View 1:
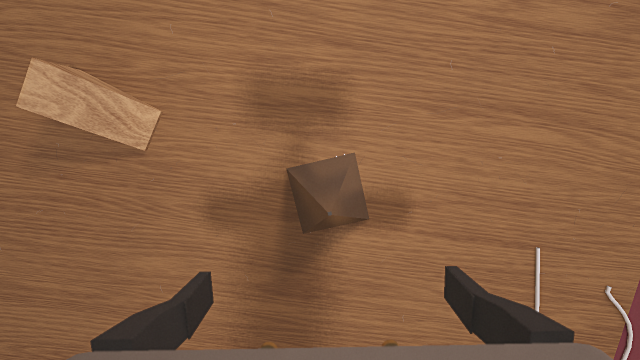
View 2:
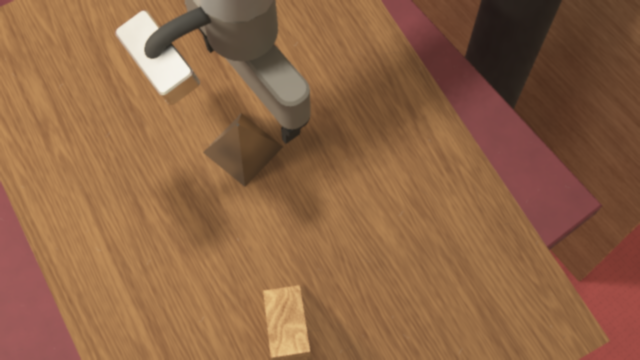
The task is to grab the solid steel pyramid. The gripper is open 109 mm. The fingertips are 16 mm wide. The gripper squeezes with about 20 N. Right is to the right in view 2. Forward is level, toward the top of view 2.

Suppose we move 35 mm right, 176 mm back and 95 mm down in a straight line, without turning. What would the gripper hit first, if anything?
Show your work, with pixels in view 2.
Path of the gripper's tip: (252, 90) to (292, 308)
Height above the table: 108 mm to 13 mm
Nothing is in the way.
Answer: Nothing
